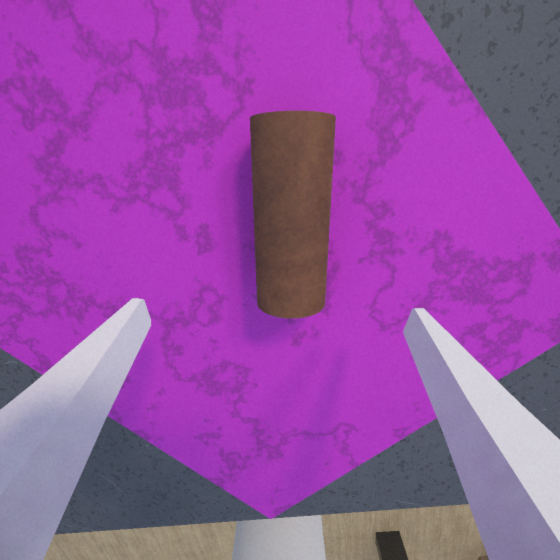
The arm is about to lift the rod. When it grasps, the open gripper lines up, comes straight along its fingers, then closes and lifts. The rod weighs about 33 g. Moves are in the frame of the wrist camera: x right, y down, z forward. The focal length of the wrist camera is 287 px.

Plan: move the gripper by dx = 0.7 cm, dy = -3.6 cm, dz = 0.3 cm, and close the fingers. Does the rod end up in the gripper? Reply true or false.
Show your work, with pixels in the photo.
Open fingertips: [169, 215] and [422, 224]
Their height above the table: 2.1 cm
Way in: clear.
The fingers overlap it by 1.2 cm from their tips.
Width at the pads: 2.8 cm
Once gripped, the pads press on it about 15° from head-on.
Weight: about 33 g
Center of mass: [291, 220]
The pads can hold that.
Answer: true

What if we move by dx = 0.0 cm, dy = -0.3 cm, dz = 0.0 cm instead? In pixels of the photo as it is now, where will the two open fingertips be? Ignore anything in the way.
[147, 303] and [407, 312]

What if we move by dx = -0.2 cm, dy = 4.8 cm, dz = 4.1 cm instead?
[180, 394] and [369, 400]
